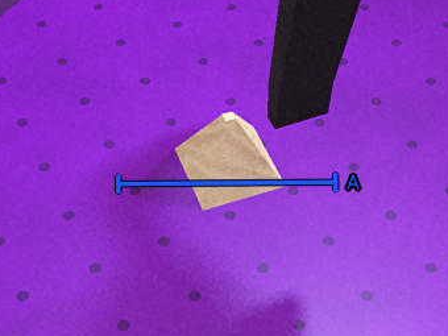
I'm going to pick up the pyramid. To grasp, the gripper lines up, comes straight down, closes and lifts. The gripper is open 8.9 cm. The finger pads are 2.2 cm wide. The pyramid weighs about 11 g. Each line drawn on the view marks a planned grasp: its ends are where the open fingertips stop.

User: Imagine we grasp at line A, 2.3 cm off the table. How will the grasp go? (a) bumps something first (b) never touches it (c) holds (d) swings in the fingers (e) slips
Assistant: b
